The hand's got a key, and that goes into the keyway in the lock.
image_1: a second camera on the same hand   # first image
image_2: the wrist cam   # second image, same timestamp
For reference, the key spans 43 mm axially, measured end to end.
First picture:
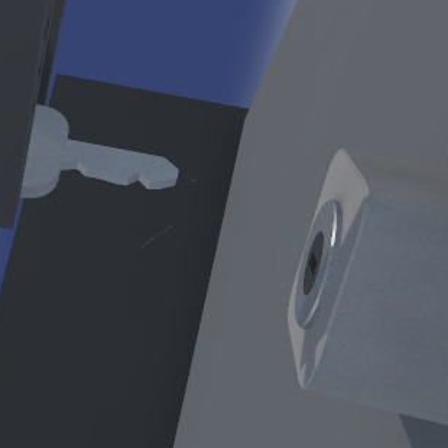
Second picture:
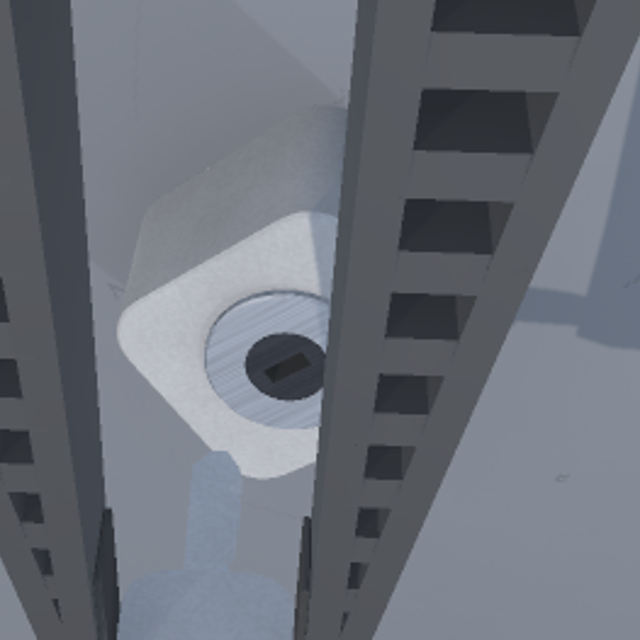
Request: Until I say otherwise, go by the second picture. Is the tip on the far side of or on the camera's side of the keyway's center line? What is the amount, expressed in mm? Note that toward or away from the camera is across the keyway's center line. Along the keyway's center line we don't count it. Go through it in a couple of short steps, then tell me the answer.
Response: The second picture: tip at (219, 458), keyway at (287, 367)
The first picture: tip at (176, 177), keyway at (313, 263)
Let g be the gap along the axis, d the offset away from the second picture's camera, and s the offset to the right in the second picture
s ≈ -7.4 mm
In the second picture it looks 12.4 mm out along the axis: 0.66 g + 0.75 d + 0.02 s = 12.4
In the first picture it looks 27.3 mm out along the axis: 0.98 g + 0.16 d - 0.09 s = 27.3
Solving: g = 28.5 mm, d = -8.4 mm
Answer: camera's side, 8.4 mm
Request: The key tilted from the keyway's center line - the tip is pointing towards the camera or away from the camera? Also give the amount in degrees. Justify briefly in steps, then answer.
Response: Tip at (219, 458)
30 mm back along its center line: (206, 629)
If it were straight, that would be at (188, 639)
The difference has a component of 11.1 px towards the camera
At about 5.08 px/mm, that's 11.1 / 5.08 = 2.2 mm
Its rear end leans asin(2.2 / 30) = 4° that way, so its tip points away from the camera
Answer: away, 4°
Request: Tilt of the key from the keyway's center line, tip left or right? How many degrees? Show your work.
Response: Tip at (219, 458)
30 mm back along its center line: (206, 629)
If it were straight, that would be at (188, 639)
The difference has a component of 16.6 px right
At about 8.37 px/mm, that's 16.6 / 8.37 = 2.0 mm
Its rear end leans asin(2.0 / 30) = 4° that way, so its tip points left
Answer: left, 4°
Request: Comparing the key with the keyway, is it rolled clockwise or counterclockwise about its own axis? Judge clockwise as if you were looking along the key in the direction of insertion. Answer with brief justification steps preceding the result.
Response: Across its tip, its midline runs from (212, 458) to (227, 458)
Matched to the keyway, that would run from (213, 461) to (225, 455)
So it's rolled about 37° clockwise
Answer: clockwise
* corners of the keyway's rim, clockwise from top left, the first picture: (313, 250), (317, 263), (313, 276), (309, 263)
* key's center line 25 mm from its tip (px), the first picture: (49, 153)
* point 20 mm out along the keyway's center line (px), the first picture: (207, 240)
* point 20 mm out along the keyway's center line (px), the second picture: (273, 465)
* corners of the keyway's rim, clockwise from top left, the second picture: (263, 370), (301, 351), (311, 364), (273, 383)
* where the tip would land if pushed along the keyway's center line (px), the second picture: (244, 314)
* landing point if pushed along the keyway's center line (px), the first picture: (330, 209)
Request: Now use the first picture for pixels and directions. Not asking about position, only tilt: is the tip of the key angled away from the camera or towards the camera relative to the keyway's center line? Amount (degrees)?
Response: away, 6°
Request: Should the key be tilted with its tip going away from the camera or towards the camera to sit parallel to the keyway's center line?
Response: towards
